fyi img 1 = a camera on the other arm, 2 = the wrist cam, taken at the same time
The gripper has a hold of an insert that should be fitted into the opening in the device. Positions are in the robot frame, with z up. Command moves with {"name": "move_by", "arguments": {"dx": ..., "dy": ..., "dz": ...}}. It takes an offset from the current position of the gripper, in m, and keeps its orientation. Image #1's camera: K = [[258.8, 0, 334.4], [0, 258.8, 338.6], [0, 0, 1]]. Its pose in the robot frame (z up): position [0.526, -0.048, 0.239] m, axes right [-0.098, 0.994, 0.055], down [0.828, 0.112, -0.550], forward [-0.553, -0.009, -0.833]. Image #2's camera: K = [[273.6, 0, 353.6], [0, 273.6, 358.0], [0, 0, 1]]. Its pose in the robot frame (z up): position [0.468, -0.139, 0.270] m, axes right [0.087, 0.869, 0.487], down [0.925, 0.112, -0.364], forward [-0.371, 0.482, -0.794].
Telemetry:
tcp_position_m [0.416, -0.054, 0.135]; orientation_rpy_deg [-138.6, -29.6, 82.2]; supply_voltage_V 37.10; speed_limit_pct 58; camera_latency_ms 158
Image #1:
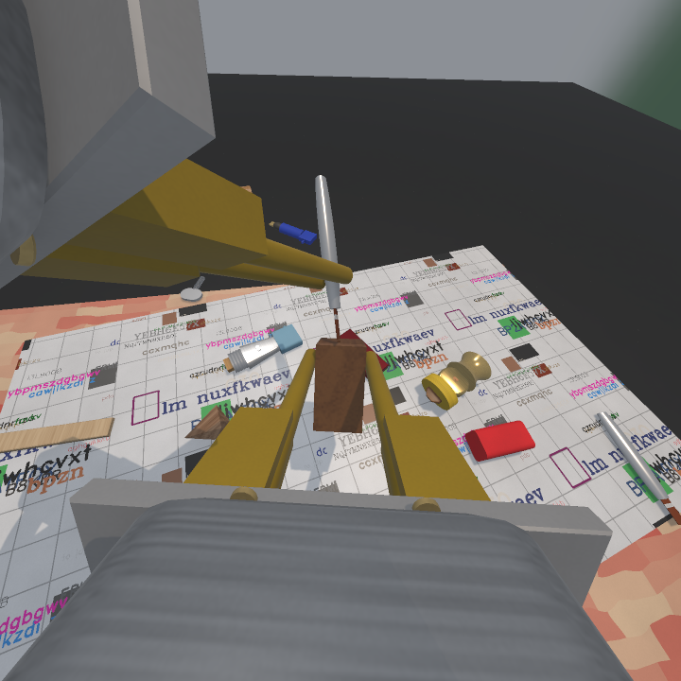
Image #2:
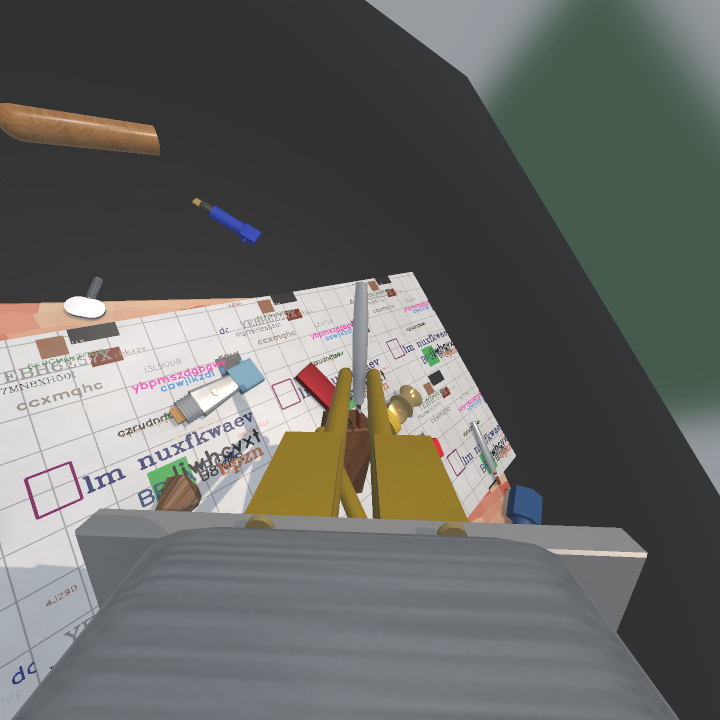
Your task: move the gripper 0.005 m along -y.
{"name": "move_by", "arguments": {"dx": 0.000, "dy": -0.005, "dz": 0.000}}
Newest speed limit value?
58%
